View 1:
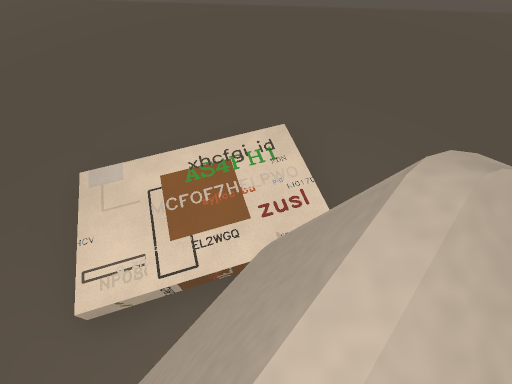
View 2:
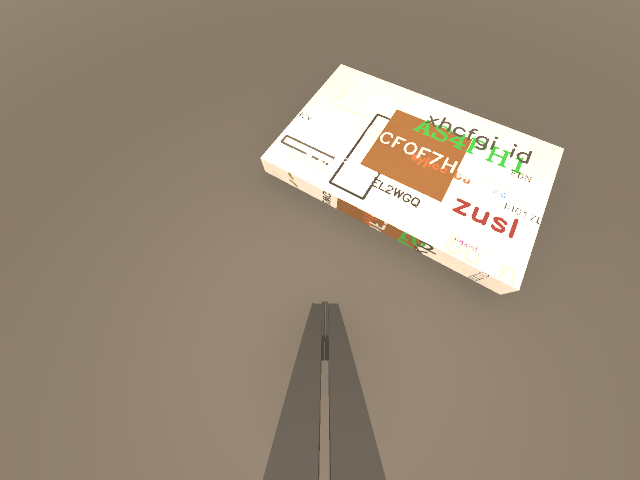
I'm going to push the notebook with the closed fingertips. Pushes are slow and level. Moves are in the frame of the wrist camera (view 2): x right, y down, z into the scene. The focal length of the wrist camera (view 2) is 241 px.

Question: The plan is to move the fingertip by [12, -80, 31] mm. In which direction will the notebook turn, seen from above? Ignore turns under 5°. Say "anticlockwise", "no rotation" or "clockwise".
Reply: clockwise

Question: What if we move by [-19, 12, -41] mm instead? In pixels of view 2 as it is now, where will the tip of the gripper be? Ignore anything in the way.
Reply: [257, 406]

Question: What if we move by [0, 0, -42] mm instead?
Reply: [328, 361]

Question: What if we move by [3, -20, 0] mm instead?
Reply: [330, 267]
